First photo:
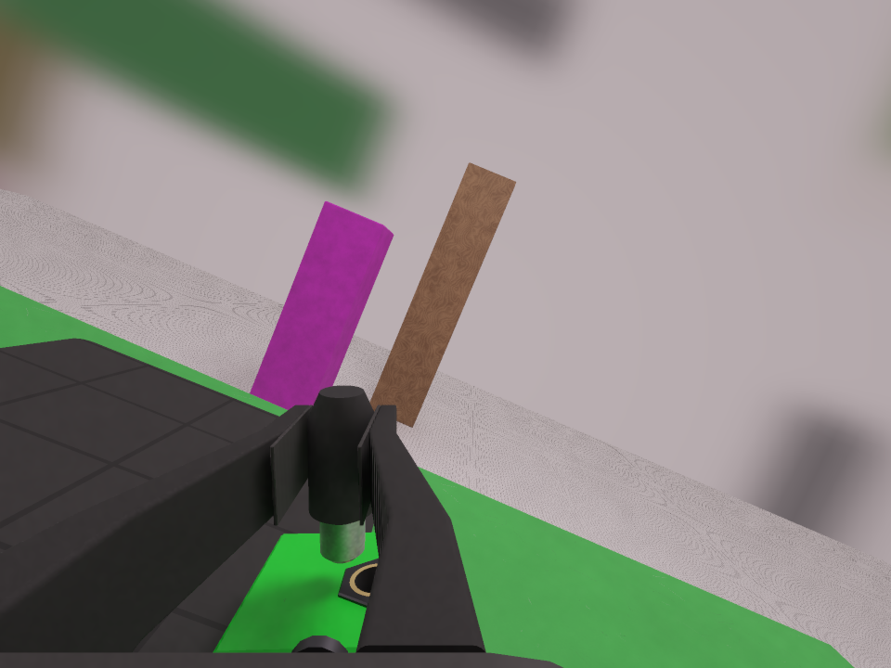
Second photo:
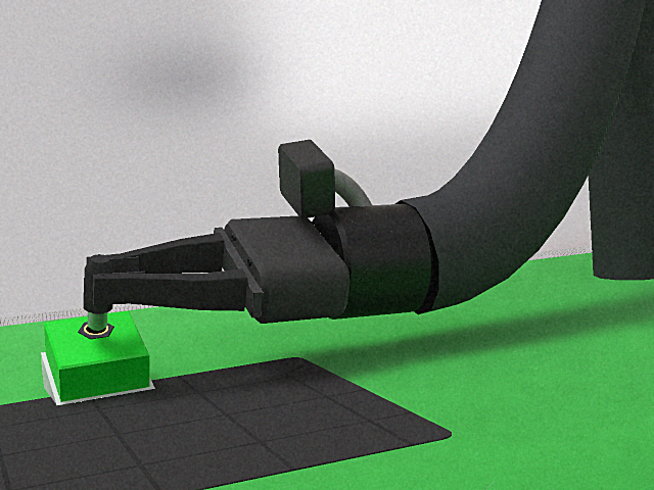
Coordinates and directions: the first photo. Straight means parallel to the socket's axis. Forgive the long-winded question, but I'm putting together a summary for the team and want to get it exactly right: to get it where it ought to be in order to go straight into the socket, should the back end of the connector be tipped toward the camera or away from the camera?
Away
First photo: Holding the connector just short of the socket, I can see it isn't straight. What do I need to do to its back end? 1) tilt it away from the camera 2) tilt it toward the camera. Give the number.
1
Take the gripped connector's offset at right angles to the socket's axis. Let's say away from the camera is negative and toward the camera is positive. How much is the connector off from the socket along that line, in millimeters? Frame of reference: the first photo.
-3 mm
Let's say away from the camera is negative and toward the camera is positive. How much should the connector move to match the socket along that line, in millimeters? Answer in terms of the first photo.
+3 mm
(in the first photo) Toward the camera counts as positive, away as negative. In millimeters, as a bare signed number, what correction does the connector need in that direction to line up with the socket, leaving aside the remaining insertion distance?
3
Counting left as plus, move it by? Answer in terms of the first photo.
-9 mm
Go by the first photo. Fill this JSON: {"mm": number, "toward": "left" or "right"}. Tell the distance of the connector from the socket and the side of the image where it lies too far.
{"mm": 9, "toward": "left"}
